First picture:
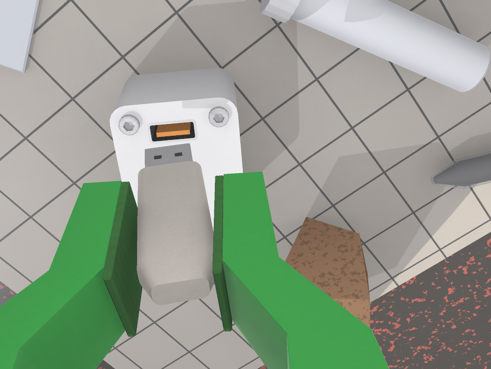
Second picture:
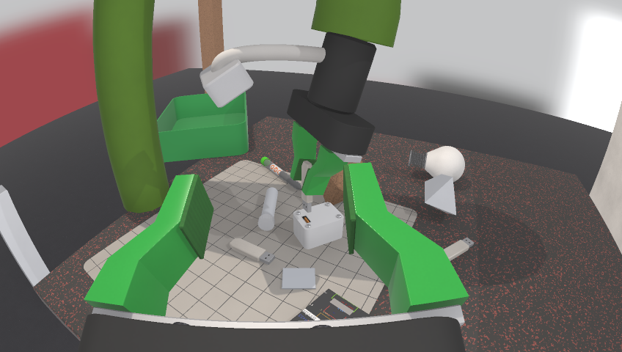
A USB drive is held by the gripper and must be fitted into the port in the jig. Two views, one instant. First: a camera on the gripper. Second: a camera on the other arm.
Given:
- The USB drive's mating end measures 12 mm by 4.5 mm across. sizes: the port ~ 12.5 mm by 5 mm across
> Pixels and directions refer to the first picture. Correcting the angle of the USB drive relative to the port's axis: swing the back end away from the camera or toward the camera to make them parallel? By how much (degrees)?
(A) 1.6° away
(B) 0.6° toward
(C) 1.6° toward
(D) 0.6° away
C
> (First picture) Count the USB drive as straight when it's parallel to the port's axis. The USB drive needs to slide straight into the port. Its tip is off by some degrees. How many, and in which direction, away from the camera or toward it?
1.6 degrees, toward the camera.
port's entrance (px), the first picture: [172, 131]
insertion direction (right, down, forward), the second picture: [-0.01, 0.87, 0.49]
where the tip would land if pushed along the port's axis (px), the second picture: [306, 219]
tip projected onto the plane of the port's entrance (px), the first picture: [171, 133]
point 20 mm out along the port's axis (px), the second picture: [306, 204]
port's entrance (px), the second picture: [306, 219]
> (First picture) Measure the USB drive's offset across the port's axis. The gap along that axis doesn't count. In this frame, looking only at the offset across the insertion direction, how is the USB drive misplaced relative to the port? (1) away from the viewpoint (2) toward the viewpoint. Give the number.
1
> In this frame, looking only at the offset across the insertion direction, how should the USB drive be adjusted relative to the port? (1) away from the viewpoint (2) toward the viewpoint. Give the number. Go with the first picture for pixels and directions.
2
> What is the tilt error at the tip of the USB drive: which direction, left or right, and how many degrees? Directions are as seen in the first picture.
Left, 6.4°
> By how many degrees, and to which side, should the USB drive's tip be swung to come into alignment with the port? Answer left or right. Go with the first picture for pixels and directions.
6.4 degrees, right
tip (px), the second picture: [306, 209]
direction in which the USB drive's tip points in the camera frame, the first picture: [-0.16, -0.52, 0.84]
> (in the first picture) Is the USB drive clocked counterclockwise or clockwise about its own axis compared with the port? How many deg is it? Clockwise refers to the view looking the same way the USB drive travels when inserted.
0.0°
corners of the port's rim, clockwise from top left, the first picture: [149, 125], [193, 121], [195, 137], [152, 141]
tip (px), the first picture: [168, 153]
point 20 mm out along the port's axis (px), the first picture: [167, 163]
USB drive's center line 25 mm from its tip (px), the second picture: [307, 188]
